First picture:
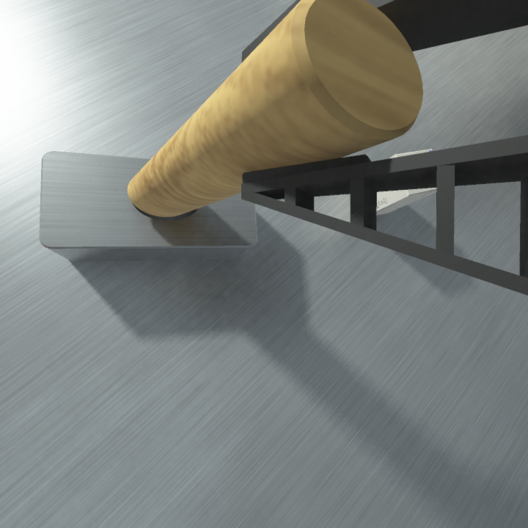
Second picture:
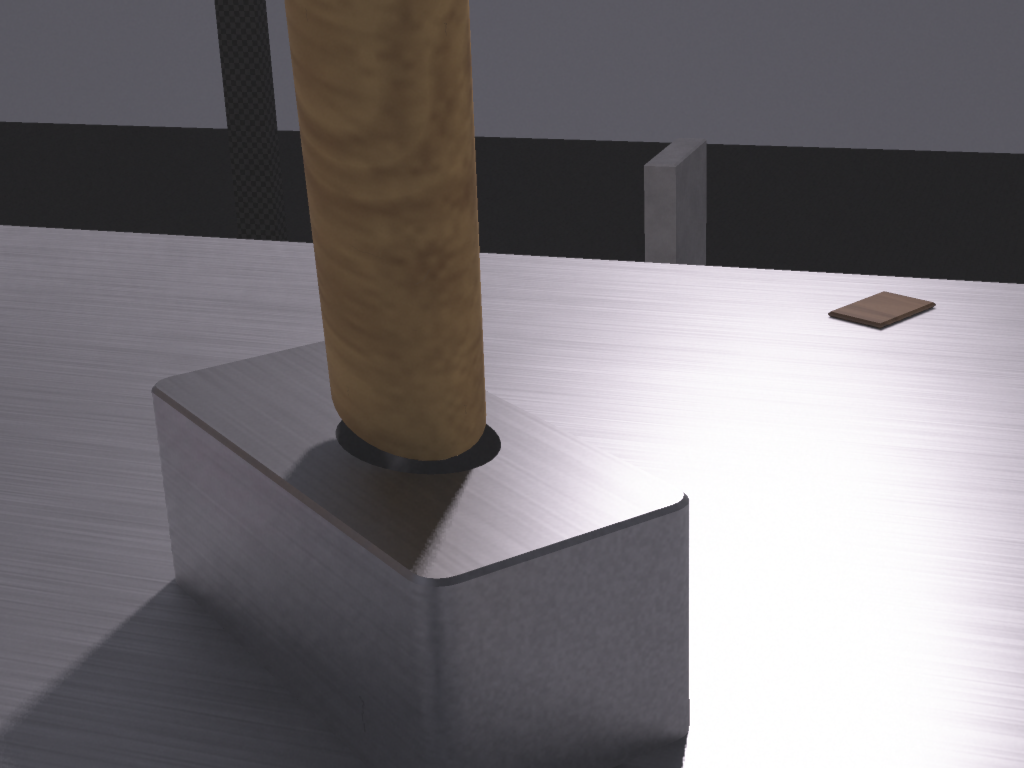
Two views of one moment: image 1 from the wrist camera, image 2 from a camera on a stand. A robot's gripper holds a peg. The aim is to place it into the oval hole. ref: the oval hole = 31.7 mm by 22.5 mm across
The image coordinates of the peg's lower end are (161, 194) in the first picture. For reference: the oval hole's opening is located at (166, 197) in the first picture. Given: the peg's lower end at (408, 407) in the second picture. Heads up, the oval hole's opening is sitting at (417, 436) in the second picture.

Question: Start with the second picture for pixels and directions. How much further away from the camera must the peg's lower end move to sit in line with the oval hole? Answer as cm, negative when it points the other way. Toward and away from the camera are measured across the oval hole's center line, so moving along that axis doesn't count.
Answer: -0.2

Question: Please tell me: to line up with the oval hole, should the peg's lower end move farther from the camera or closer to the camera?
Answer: closer

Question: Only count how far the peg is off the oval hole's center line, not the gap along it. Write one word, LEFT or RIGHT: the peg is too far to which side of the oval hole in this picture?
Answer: LEFT

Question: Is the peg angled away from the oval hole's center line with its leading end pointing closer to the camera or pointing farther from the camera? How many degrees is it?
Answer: 18 deg farther

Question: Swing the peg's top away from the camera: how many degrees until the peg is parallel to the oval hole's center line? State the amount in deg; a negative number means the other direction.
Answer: 18

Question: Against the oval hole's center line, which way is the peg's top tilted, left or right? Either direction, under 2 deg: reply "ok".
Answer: ok

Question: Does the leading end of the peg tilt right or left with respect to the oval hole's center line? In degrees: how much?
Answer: 1 deg right
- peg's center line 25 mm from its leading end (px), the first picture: (179, 183)
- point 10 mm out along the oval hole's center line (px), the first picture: (167, 190)
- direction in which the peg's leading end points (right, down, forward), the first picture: [-0.55, -0.01, 0.83]
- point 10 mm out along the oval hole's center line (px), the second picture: (413, 374)
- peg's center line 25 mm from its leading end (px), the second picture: (397, 271)
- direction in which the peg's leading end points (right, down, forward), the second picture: [0.03, 0.78, 0.62]
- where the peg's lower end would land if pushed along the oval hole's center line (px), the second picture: (409, 432)
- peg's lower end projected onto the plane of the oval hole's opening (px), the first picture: (161, 197)
